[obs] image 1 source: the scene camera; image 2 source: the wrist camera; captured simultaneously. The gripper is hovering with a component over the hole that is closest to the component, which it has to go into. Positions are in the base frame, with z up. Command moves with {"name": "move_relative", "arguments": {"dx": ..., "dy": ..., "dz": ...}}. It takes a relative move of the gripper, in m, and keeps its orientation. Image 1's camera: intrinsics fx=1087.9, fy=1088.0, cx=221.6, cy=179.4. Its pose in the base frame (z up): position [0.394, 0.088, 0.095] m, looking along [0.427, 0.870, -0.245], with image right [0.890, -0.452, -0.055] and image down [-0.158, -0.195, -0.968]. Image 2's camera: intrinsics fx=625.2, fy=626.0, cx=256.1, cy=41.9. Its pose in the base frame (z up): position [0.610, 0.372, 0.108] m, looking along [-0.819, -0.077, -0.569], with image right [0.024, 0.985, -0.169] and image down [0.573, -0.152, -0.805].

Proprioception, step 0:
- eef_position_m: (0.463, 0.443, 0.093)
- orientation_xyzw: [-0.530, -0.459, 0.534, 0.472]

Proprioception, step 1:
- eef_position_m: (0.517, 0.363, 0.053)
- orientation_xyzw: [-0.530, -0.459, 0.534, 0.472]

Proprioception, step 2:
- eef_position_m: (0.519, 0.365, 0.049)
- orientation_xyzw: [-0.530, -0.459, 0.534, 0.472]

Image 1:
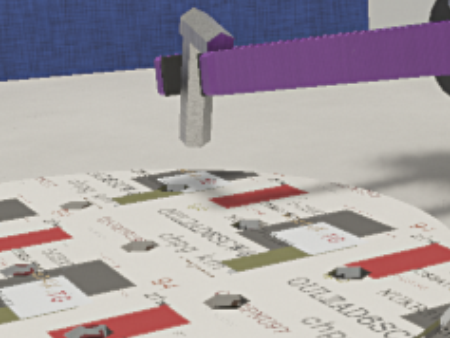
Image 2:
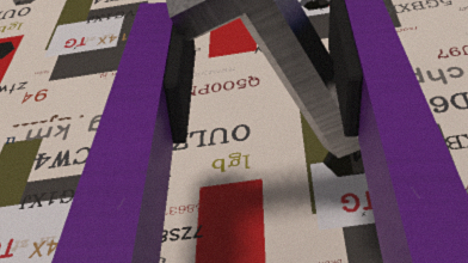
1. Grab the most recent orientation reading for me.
[-0.530, -0.459, 0.534, 0.472]
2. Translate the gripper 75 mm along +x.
{"name": "move_relative", "arguments": {"dx": 0.075, "dy": 0.000, "dz": 0.000}}
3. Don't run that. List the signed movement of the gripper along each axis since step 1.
(0.002, 0.002, -0.004)
